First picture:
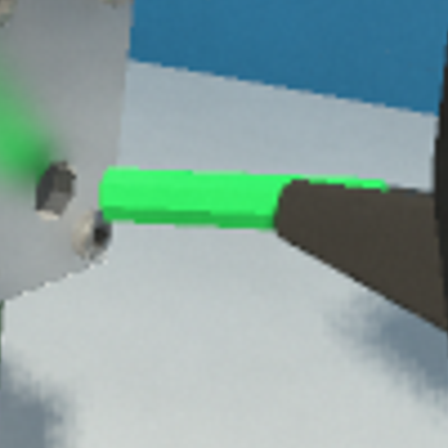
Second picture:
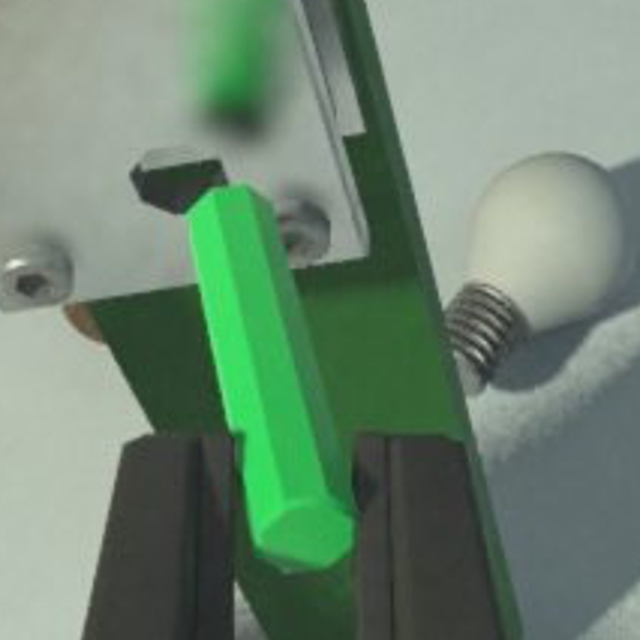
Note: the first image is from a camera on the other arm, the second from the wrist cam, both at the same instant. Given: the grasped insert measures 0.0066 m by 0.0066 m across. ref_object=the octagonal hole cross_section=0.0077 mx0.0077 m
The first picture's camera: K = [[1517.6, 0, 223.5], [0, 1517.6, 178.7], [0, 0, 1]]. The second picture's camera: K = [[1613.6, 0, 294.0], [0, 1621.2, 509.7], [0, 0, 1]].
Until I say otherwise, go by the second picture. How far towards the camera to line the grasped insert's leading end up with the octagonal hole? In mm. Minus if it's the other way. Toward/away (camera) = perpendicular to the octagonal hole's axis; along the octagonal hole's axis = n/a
-1

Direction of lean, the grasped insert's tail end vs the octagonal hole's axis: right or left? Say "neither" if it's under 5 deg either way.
Right

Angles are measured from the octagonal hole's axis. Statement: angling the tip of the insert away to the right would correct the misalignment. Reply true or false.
true

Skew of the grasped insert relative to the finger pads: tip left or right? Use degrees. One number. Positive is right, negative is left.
-10

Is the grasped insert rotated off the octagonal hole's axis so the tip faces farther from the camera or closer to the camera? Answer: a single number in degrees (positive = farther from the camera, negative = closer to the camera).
14
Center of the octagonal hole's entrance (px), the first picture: (55, 190)
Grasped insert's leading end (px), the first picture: (108, 194)
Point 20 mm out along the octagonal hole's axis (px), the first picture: (186, 236)
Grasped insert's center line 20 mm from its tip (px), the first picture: (258, 201)
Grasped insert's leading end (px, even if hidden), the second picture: (230, 219)
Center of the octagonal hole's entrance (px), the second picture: (179, 180)
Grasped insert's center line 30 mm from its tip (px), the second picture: (293, 480)
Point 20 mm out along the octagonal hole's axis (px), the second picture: (169, 381)
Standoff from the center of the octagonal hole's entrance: 5 mm
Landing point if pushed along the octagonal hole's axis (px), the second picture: (231, 171)
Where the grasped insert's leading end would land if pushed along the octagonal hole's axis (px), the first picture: (77, 183)

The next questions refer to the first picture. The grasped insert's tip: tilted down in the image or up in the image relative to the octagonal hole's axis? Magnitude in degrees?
Down, 15 deg

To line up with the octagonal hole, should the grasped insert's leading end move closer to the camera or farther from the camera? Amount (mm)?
Closer, 4 mm

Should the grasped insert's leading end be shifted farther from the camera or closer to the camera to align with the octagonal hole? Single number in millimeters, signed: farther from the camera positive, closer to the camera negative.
-4

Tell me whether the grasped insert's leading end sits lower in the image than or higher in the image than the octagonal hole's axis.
Higher

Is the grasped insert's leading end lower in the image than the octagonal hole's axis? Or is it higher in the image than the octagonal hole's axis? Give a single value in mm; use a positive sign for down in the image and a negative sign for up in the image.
-2
